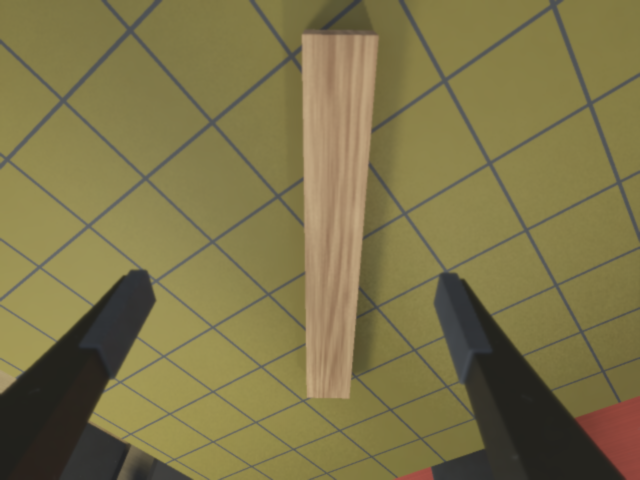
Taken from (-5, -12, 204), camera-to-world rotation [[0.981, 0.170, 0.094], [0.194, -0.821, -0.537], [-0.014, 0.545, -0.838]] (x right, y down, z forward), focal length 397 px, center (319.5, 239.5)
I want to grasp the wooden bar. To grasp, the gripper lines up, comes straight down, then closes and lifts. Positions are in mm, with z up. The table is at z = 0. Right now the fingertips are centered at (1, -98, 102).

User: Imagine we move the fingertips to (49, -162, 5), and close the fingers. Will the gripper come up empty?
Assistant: No.

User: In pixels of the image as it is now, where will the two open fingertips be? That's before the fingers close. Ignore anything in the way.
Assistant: (288, 275) and (437, 277)

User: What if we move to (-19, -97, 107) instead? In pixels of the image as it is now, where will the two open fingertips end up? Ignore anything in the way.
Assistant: (83, 282) and (381, 286)

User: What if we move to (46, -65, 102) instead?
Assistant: (300, 226) and (617, 229)
